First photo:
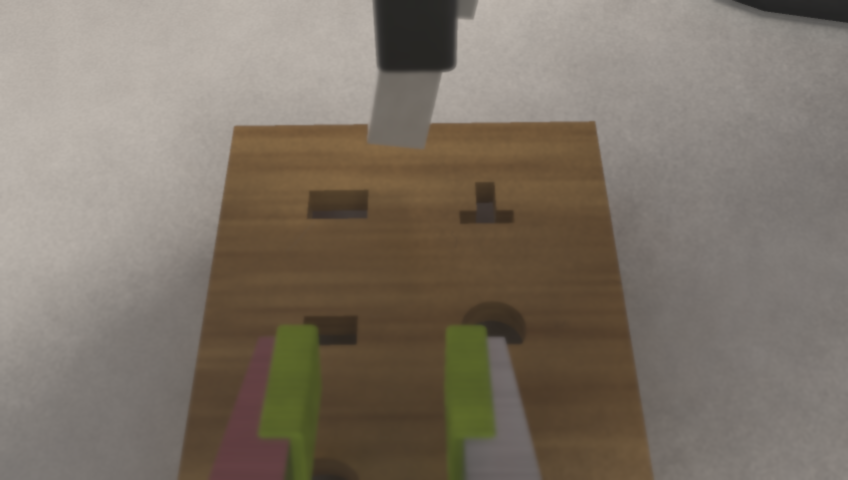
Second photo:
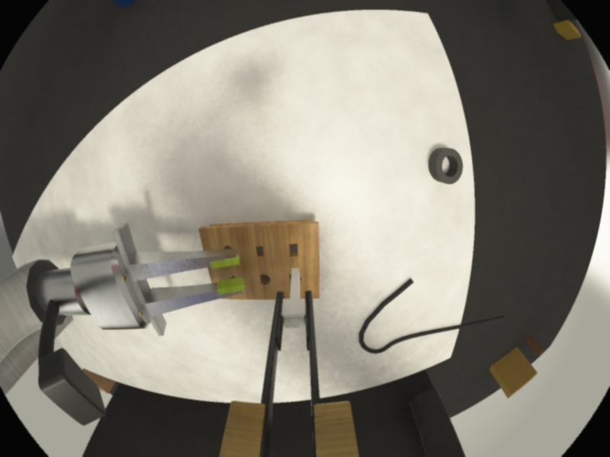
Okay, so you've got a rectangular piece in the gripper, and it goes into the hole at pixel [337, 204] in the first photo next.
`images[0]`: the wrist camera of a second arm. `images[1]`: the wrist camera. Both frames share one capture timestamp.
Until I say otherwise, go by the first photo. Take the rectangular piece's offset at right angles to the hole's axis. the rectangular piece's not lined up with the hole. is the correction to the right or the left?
to the left
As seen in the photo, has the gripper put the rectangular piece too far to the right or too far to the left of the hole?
It has put it too far to the right.
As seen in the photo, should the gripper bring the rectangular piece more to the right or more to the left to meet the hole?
It should bring it more to the left.
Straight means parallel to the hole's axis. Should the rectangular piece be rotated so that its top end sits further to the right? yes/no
no
